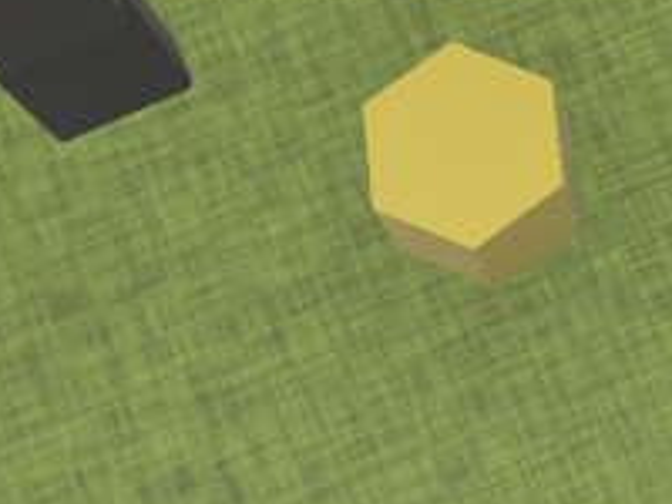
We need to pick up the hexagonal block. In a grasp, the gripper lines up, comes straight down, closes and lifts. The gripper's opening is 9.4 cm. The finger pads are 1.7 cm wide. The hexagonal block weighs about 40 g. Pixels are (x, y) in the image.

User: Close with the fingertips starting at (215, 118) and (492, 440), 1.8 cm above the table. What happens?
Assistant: The fingers miss it, and close on air.
